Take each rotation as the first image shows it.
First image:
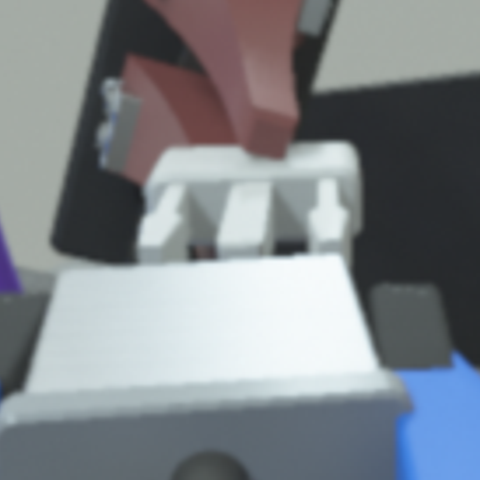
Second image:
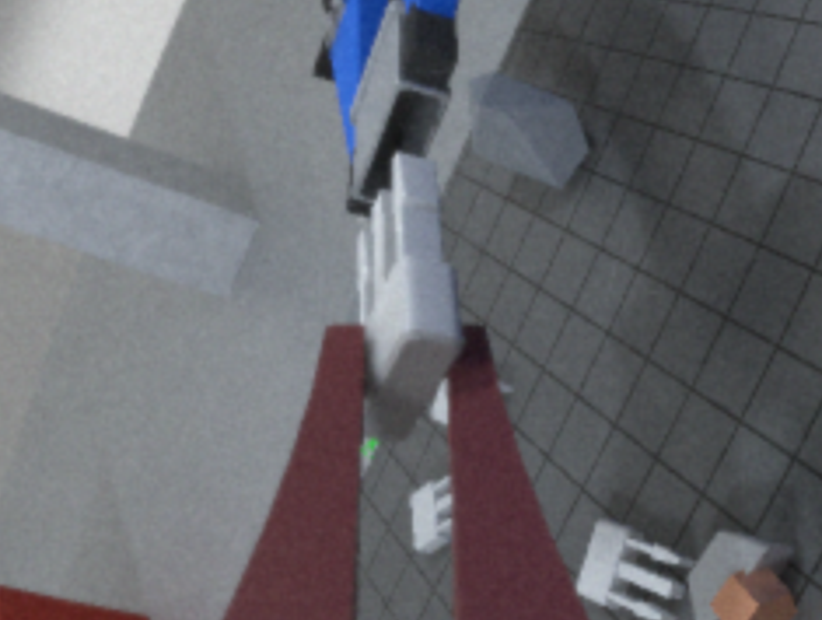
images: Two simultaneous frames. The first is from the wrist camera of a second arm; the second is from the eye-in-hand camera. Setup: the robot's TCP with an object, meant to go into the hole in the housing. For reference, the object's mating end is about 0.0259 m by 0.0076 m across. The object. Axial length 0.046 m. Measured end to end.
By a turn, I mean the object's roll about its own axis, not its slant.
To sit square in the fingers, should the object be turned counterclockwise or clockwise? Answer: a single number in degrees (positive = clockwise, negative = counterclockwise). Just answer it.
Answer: 19
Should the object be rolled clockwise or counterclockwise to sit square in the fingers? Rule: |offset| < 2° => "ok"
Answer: clockwise
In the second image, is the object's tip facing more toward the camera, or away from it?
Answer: away
